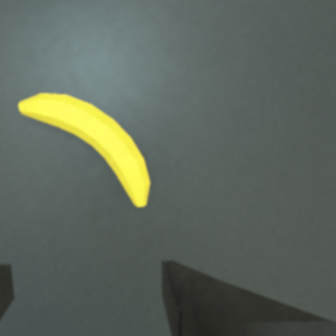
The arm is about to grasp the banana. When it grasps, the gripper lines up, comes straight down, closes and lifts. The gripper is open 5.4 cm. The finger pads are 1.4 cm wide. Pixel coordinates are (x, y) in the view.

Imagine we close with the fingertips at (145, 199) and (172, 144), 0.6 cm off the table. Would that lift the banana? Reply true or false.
false
